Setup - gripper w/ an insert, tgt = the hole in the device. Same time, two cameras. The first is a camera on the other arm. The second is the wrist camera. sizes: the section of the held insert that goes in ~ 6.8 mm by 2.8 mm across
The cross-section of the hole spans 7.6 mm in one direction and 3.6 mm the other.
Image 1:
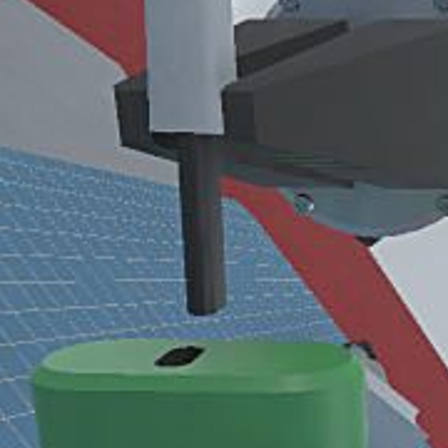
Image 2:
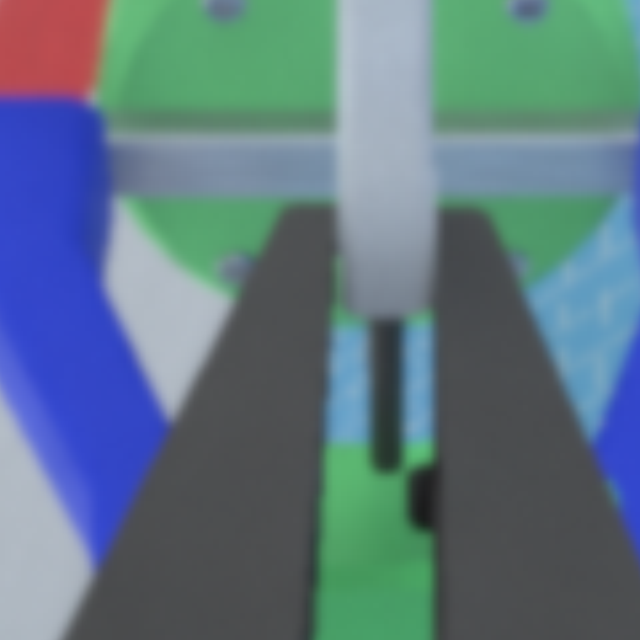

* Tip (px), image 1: (207, 309)
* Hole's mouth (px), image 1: (180, 356)
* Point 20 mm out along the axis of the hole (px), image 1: (161, 160)
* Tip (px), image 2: (386, 444)
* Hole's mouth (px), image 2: (429, 497)
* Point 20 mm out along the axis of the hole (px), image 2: (436, 297)
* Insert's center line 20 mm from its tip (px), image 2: (385, 242)
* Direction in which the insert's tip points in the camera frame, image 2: [-0.05, 0.79, 0.61]
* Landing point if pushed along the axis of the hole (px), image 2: (385, 493)
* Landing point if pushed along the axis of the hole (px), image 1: (211, 358)

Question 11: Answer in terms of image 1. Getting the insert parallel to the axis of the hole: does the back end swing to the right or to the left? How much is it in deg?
1 degree left

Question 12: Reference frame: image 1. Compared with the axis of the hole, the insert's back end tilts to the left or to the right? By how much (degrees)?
1 degree right
